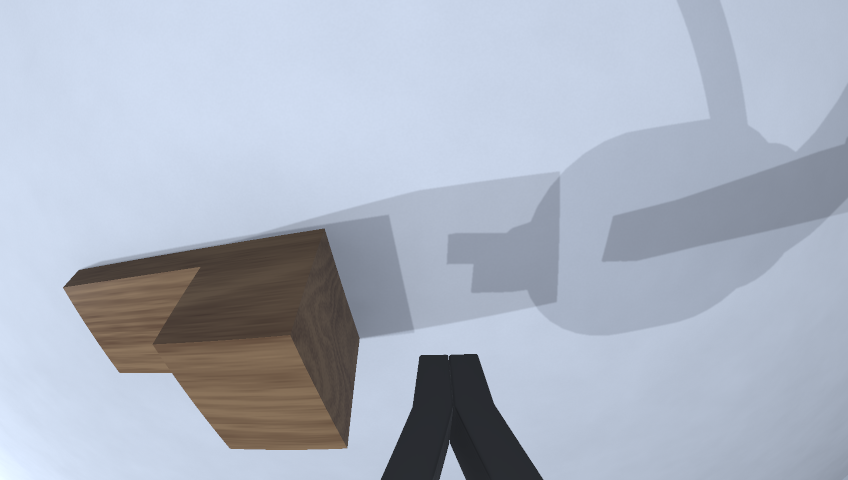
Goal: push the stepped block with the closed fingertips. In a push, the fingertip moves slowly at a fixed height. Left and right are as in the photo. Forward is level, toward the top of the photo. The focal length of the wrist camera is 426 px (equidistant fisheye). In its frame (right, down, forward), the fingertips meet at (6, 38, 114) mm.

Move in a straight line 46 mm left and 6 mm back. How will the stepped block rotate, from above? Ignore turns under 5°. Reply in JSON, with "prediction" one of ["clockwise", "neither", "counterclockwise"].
{"prediction": "neither"}

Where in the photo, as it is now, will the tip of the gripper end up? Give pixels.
(290, 389)

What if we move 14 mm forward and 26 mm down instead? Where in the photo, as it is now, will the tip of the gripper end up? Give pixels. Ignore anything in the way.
(442, 282)

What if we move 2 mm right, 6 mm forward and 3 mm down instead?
(454, 355)

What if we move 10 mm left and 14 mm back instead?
(412, 408)

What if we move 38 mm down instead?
(439, 293)

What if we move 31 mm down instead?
(440, 306)

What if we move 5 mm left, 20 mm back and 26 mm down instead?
(426, 358)

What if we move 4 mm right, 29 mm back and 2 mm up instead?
(456, 438)
